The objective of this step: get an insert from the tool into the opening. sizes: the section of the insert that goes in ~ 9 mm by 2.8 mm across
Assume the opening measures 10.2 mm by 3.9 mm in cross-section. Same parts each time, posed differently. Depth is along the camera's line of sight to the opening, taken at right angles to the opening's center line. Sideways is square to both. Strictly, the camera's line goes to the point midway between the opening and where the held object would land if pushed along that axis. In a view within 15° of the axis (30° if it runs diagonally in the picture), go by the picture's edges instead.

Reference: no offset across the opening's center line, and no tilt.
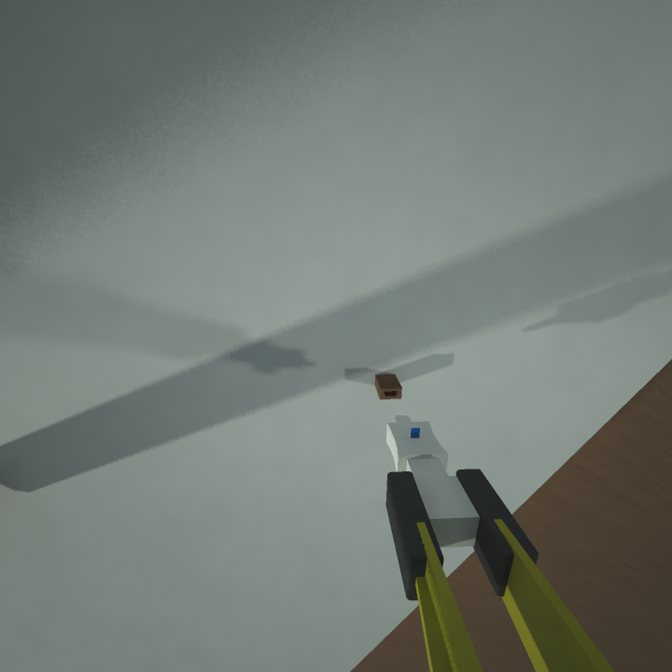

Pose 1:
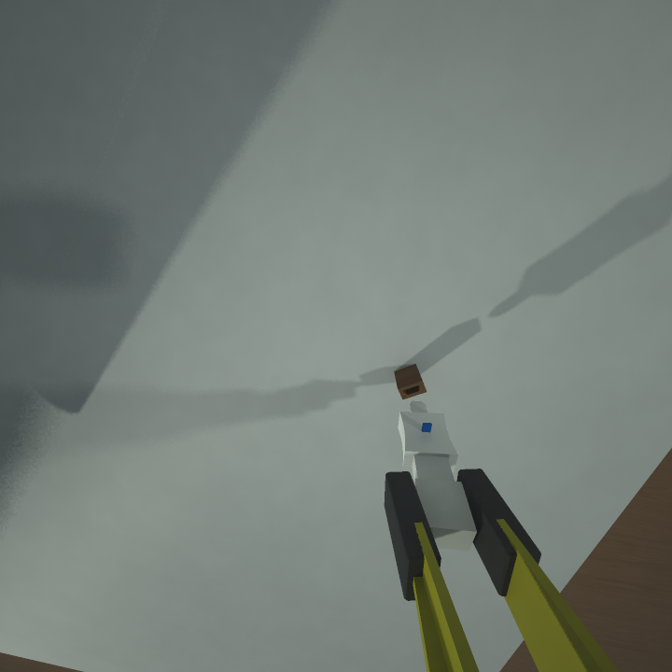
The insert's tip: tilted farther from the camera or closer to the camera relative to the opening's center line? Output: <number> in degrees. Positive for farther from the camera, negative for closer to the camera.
-7.6

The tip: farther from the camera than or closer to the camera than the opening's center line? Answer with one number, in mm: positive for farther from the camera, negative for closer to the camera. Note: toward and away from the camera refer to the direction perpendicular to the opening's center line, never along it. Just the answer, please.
3.6

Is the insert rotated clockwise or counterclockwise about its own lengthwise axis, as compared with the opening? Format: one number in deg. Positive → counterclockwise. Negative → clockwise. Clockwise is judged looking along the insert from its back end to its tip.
-24.2

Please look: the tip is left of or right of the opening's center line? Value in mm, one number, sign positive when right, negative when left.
0.6

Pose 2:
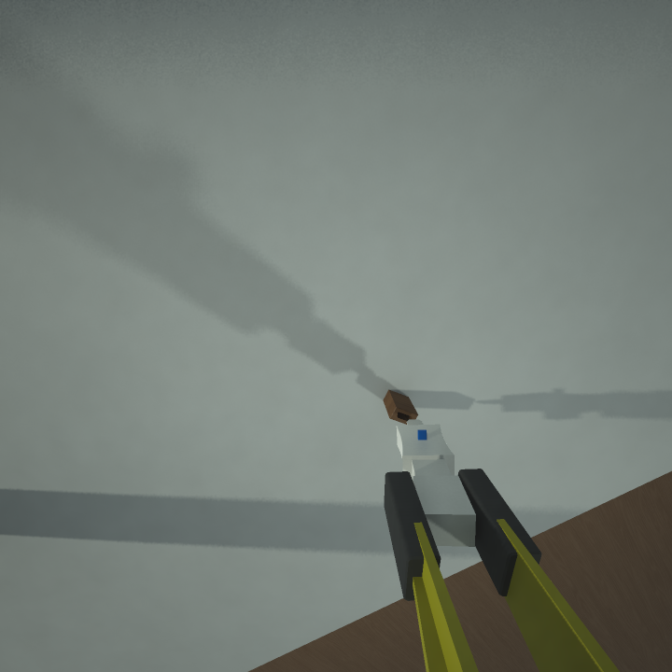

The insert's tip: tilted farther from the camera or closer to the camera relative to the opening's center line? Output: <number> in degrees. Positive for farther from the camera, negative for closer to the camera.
6.0

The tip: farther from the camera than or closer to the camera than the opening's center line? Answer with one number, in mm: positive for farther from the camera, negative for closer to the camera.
2.5

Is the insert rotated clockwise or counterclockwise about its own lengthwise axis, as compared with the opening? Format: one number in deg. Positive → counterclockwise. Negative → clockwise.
28.4

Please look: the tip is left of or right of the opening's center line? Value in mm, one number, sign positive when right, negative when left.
4.1
